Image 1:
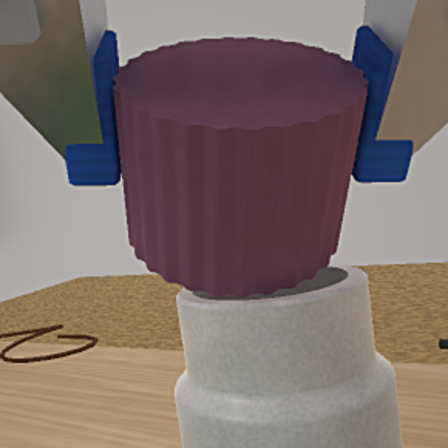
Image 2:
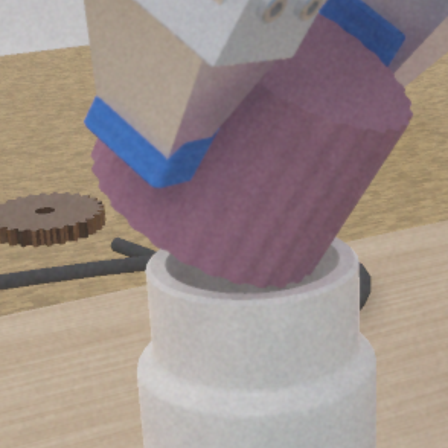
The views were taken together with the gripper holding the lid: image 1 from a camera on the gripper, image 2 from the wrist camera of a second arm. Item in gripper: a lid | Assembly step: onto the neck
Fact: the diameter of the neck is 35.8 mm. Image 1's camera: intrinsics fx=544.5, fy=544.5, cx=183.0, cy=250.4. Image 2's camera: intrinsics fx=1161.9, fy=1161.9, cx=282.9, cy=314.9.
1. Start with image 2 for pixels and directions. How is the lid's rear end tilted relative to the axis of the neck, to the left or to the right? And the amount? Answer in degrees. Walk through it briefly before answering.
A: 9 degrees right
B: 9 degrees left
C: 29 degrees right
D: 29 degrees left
Leading end at [208, 202]
20 mm back along its center line: [264, 102]
If it were straight, that would be at [200, 80]
The difference has a component of 62.6 px to the right
At about 6.46 px/mm, that's 62.6 / 6.46 = 9.7 mm
Its rear end leans asin(9.7 / 20) = 29° that way, so its leading end points to the left
=> C
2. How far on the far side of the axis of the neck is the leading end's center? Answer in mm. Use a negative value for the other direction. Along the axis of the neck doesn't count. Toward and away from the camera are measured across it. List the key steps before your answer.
Image 2: leading end at [208, 202], neck at [252, 259]
Image 1: leading end at [232, 226], neck at [268, 281]
Let g be the gap along the axis, d the offset away from image 2's camera, and s the offset to the right in image 2
s ≈ -6.8 mm
In image 2 it looks 9.5 mm out along the axis: 0.93 g + 0.37 d + 0.01 s = 9.5
In image 1 it looks -5.7 mm across the axis (right is positive): 0.75 d + 0.66 s = -5.7
Solving: g = 10.9 mm, d = -1.6 mm
=> -1.6
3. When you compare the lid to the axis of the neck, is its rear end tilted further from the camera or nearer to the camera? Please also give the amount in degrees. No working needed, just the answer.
nearer, 13 degrees
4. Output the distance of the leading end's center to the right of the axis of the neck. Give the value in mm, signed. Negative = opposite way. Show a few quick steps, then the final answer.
Leading end at [208, 202], neck at [252, 259]
Gap along the axis ≈ 10.8 mm
Pushed straight on, it lands at [211, 264]
Its miss has a component of 40.8 px to the left
Scale that way ≈ 5.98 px/mm
Offset = 40.8 / 5.98 = 6.8 mm
=> -6.8
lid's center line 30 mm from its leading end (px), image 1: [238, 76]
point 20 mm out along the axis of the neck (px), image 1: [254, 175]
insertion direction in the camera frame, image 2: [0.03, 0.91, 0.41]
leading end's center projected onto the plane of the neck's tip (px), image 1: [239, 280]
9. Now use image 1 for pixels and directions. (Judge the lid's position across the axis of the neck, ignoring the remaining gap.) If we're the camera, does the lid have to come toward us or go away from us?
toward us
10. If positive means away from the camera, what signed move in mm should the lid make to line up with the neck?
-4.3 mm
